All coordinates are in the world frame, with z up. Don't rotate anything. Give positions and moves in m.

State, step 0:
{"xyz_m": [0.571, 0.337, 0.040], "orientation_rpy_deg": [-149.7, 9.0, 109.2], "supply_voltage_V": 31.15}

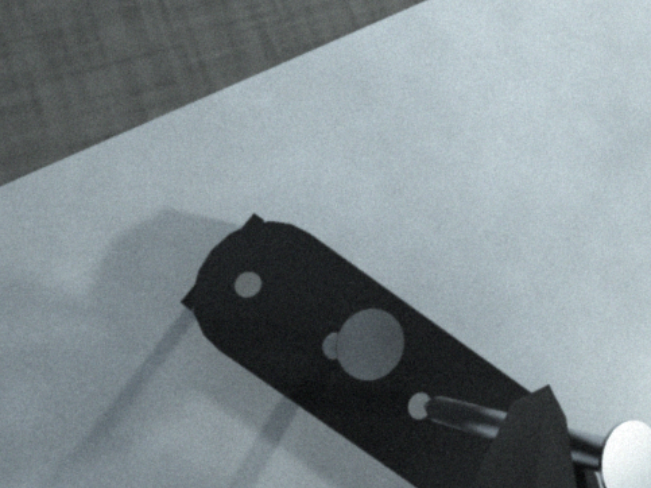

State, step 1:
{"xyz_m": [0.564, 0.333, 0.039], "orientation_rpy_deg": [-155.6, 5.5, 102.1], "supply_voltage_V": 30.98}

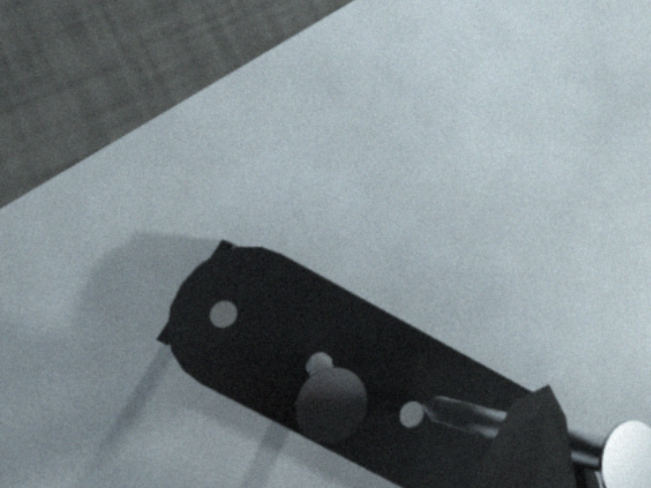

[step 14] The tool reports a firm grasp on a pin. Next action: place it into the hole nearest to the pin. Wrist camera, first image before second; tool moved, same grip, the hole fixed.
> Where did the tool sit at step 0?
[0.571, 0.337, 0.040]
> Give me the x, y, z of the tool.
[0.564, 0.333, 0.039]
